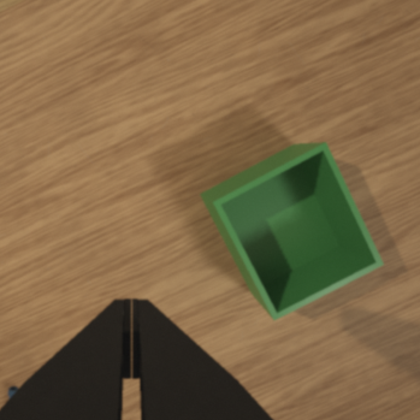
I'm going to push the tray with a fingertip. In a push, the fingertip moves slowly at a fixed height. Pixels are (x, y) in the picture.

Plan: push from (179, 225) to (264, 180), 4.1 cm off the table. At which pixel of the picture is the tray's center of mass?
(281, 225)

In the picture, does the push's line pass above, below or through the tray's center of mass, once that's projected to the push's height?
Above it

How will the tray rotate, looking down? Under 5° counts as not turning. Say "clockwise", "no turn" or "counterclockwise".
clockwise
